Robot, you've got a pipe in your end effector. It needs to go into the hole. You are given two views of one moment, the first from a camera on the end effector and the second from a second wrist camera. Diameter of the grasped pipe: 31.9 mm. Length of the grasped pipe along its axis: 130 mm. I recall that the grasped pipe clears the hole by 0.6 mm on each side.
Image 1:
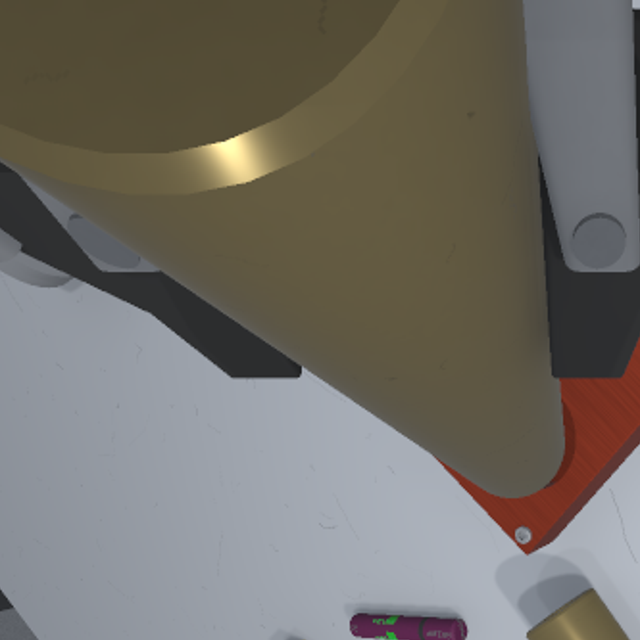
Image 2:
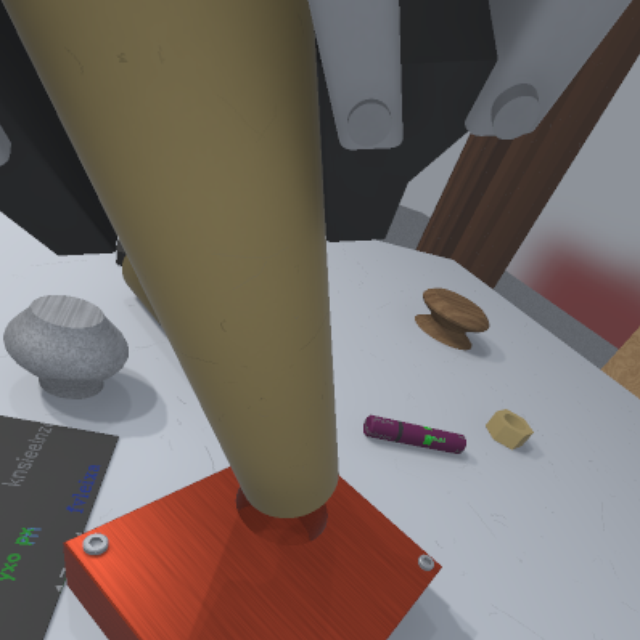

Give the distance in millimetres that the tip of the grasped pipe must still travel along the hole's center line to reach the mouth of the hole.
15.8 mm

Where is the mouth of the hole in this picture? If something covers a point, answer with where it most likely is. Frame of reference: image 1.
(529, 438)

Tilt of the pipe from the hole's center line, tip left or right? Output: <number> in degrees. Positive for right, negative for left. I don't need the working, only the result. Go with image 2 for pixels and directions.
18

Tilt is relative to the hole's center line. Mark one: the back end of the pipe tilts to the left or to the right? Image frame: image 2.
left

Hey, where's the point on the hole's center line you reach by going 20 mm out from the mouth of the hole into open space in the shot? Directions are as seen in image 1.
(496, 442)

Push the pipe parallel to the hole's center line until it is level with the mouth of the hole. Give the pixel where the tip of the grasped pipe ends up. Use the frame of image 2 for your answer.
(277, 503)

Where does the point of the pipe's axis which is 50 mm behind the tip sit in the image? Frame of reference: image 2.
(261, 362)

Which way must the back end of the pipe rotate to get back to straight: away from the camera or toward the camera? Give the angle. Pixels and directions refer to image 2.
Away from the camera, 22°

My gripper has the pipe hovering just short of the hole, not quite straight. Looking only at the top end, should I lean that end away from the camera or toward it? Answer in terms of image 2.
Away from the camera.

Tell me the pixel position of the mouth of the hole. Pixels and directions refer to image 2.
(283, 505)

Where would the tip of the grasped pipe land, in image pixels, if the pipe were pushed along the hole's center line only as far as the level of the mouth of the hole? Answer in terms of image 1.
(535, 439)

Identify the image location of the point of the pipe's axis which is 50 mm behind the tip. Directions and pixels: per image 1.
(479, 388)

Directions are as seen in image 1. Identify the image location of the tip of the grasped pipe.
(511, 442)

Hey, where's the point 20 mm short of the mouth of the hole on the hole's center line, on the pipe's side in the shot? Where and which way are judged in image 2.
(300, 466)

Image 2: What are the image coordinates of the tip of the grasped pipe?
(290, 473)
